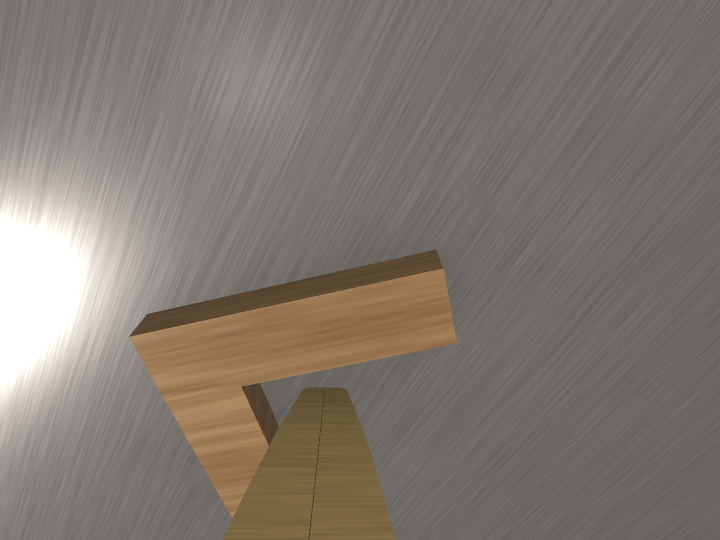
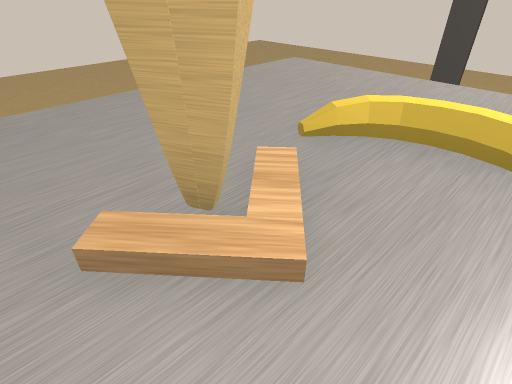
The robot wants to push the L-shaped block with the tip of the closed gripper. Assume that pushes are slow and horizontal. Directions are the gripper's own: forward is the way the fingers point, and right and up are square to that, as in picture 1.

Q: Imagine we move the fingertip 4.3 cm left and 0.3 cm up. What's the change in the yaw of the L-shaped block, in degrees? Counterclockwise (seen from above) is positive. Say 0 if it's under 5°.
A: 0
